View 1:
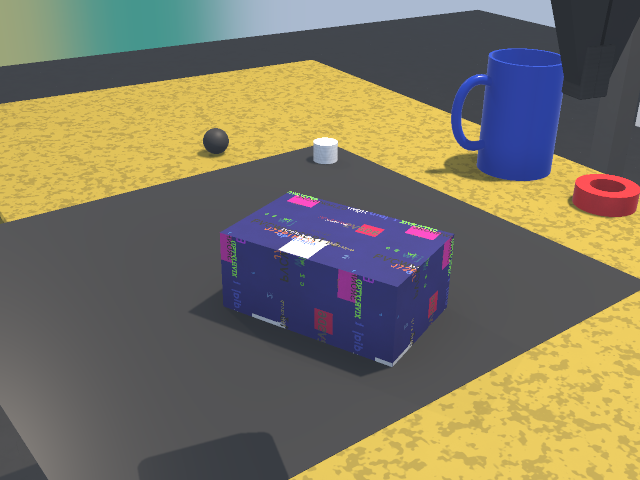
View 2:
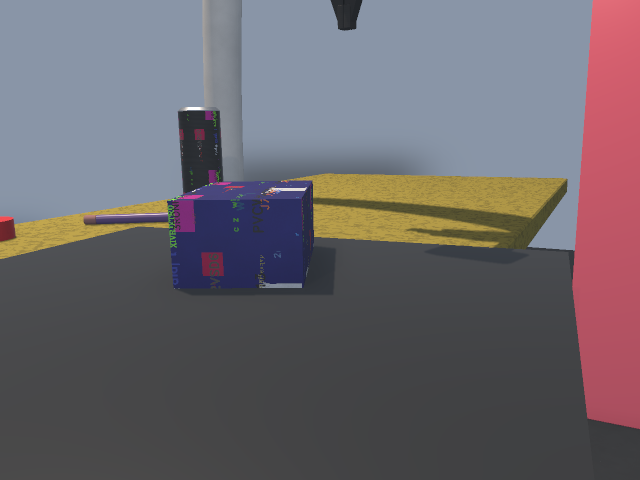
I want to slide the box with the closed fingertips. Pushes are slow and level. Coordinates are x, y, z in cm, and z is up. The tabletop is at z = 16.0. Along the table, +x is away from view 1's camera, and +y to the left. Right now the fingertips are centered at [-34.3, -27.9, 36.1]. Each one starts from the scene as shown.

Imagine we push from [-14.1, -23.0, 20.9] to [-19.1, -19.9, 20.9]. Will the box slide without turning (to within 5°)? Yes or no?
No

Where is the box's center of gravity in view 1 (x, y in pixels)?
[336, 270]

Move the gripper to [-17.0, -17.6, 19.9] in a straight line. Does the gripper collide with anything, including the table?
Yes.

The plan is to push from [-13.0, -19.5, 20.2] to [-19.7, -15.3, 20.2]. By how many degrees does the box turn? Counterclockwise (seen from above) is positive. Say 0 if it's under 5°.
39

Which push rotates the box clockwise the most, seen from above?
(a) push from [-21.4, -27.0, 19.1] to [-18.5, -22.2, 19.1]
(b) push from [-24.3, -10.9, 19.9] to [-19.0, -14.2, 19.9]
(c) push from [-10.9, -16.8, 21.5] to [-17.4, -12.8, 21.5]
(b)

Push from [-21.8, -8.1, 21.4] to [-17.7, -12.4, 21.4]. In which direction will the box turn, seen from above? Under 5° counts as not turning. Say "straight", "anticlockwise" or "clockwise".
clockwise

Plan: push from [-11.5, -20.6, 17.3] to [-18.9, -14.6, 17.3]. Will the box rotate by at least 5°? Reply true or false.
true
